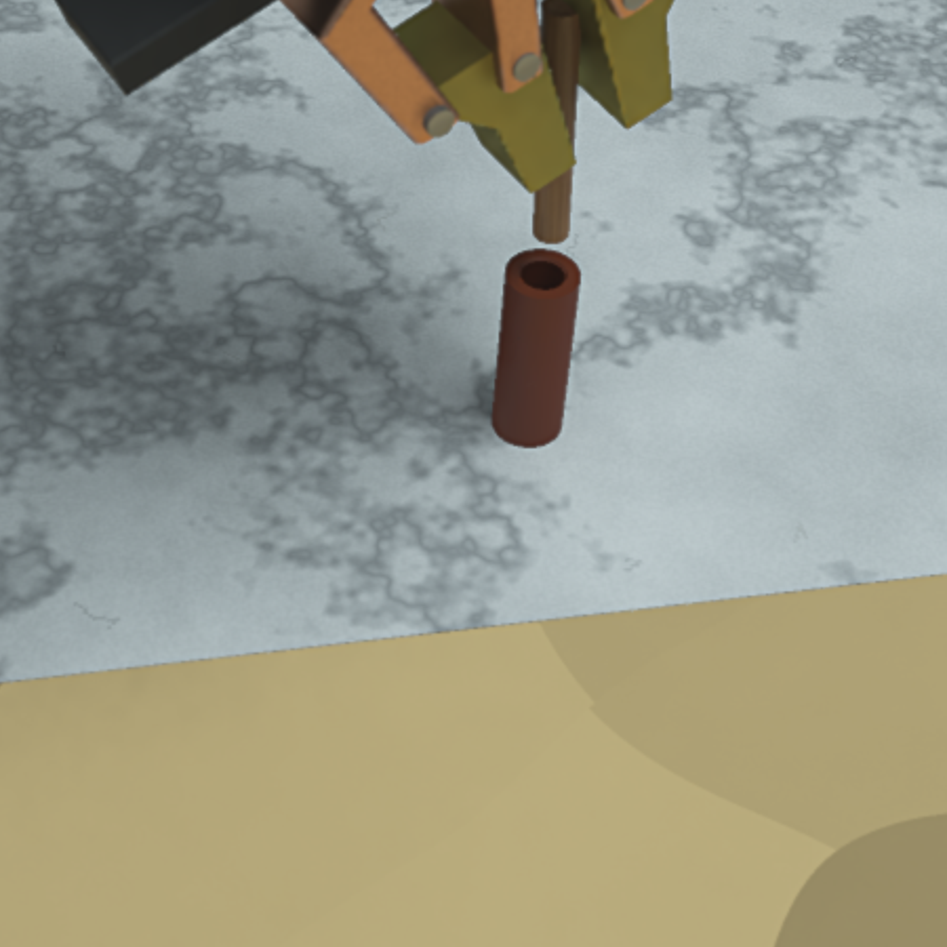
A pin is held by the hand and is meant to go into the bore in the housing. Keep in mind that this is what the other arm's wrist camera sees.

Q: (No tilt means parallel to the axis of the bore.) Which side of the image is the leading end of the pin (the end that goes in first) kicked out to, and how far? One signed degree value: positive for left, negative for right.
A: -3°
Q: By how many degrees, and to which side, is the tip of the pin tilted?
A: 3° to the right
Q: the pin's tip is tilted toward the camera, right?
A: no
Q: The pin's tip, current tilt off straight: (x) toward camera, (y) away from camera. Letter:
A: y
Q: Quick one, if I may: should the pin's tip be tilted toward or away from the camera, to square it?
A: Toward
